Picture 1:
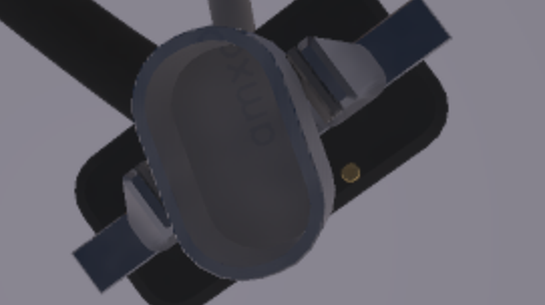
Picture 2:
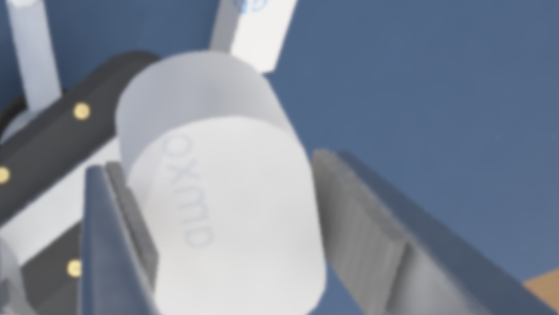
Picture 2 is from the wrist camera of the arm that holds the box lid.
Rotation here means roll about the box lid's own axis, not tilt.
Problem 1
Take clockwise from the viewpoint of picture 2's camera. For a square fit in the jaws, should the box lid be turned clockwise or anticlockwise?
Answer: clockwise
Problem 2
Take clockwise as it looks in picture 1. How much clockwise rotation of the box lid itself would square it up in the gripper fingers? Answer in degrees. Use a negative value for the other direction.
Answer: -17
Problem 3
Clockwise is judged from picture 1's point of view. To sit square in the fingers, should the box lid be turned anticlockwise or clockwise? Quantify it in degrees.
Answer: anticlockwise, 17°
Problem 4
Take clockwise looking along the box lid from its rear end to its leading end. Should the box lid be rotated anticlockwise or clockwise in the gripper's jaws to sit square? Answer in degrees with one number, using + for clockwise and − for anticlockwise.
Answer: 17
